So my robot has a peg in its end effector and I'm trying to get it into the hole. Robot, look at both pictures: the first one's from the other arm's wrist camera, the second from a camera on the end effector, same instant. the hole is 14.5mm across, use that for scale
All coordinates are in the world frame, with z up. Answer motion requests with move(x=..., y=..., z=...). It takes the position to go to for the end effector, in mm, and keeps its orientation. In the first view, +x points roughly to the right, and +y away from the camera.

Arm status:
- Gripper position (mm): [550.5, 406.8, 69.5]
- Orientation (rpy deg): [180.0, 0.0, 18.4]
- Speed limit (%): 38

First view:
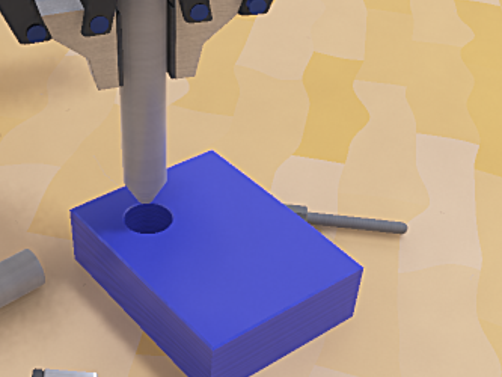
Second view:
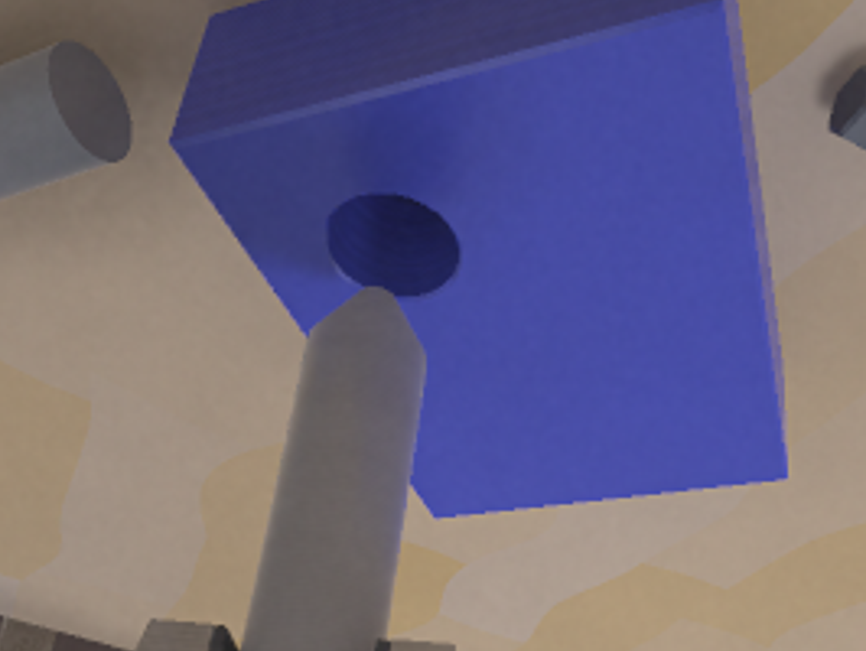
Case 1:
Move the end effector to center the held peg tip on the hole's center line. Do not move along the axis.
move(x=551.2, y=407.3, z=69.5)

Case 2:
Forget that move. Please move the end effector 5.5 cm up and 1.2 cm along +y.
move(x=550.5, y=418.8, z=124.5)
